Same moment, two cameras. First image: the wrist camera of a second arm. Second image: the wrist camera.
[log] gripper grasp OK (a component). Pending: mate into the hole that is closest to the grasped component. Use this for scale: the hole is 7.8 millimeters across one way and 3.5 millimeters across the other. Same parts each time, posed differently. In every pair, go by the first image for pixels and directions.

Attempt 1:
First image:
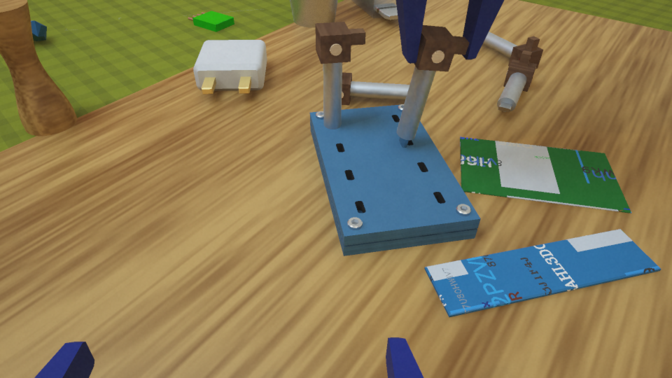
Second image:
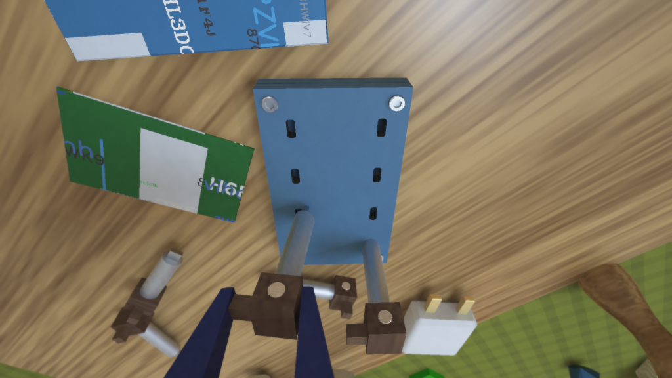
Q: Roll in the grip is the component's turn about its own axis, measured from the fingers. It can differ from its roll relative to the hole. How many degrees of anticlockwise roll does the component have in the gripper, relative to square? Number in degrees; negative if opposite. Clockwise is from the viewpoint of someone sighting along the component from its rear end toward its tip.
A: -0.2

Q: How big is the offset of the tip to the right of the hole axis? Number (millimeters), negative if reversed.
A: -2.7

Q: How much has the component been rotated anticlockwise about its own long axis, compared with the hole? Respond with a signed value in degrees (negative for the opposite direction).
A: -0.9

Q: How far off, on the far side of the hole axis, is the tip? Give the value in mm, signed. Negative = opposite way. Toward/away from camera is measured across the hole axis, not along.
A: -3.8

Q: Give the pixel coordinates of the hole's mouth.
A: (408, 141)

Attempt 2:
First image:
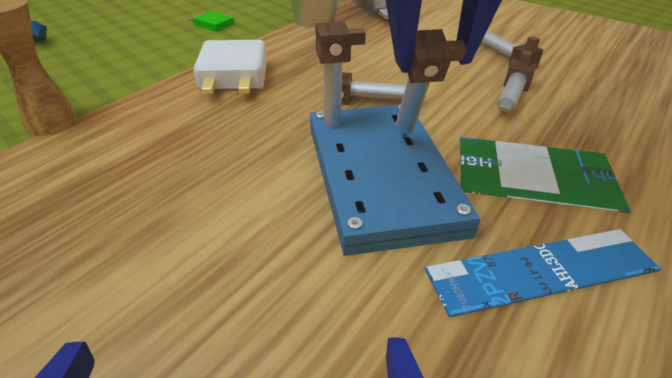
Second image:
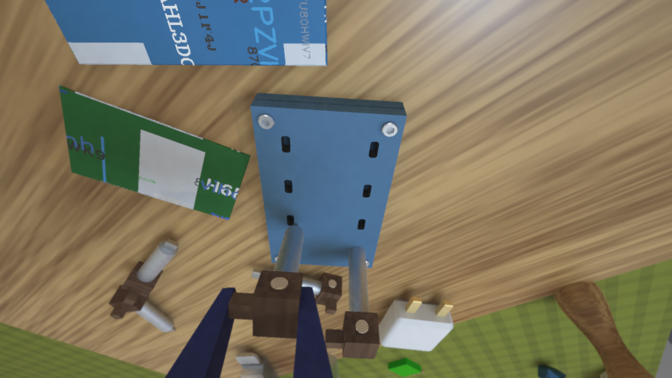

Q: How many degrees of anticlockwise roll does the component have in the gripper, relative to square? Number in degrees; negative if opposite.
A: -4.7

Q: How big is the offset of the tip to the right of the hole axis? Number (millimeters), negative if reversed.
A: -3.3

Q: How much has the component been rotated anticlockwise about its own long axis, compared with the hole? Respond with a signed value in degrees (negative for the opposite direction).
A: -1.7

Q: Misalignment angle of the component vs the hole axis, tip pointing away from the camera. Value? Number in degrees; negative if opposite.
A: 18.9

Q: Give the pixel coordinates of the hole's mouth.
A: (408, 141)

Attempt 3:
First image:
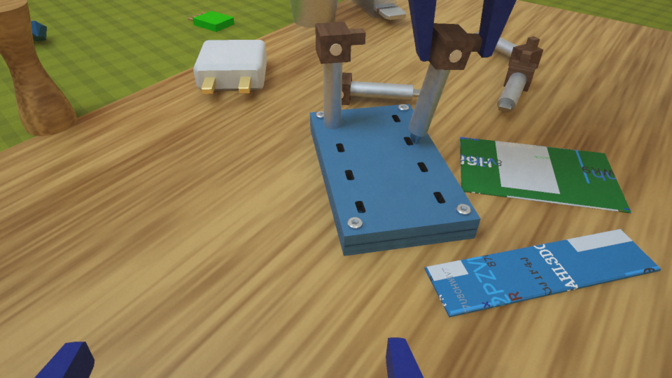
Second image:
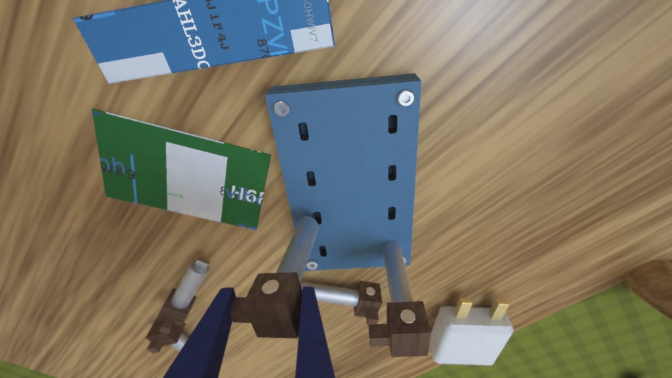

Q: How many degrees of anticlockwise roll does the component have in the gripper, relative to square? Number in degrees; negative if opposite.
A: 11.2

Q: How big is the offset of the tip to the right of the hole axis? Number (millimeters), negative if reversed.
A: 2.8

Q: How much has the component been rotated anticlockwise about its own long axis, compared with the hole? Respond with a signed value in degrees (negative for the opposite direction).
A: 5.6

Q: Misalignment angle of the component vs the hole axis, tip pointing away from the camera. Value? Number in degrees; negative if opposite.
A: 1.8

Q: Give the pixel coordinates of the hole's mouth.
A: (408, 141)

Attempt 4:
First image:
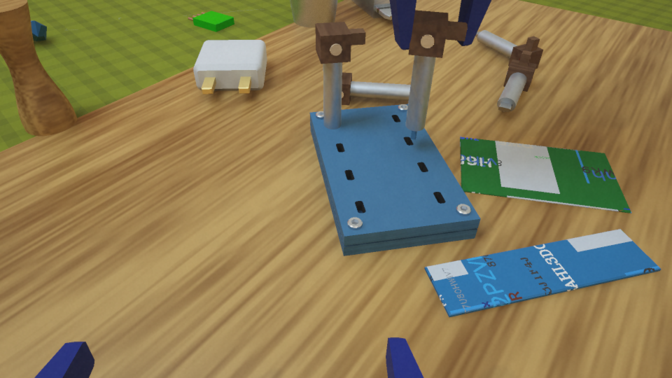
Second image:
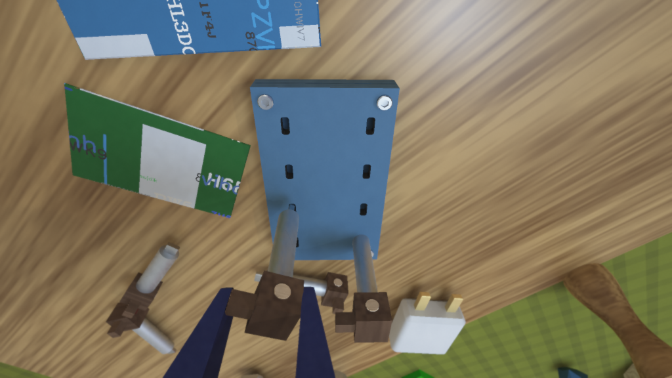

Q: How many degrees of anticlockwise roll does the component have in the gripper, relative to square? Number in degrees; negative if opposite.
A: -22.2

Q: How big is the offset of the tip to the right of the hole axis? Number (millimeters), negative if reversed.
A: 2.2

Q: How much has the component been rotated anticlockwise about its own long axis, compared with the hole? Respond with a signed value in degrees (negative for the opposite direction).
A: -22.2

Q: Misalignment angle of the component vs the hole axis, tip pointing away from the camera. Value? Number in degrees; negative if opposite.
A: 0.0

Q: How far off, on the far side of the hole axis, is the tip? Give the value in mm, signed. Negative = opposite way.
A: -4.8

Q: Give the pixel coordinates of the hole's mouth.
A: (408, 141)

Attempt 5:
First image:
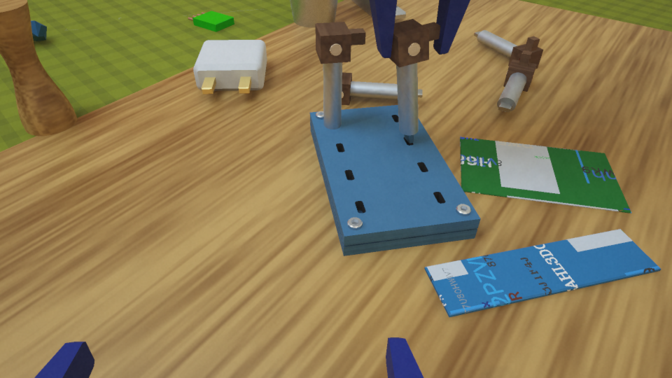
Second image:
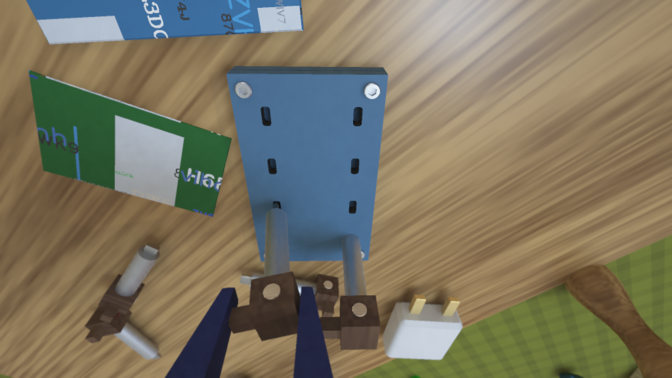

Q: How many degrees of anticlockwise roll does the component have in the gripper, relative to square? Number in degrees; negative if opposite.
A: 7.0

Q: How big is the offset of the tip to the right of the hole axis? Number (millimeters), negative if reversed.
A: 0.2

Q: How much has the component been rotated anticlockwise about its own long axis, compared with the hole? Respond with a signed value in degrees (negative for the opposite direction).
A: 7.1

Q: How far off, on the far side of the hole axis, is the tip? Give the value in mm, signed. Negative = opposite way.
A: 0.0

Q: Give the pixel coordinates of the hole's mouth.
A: (408, 141)
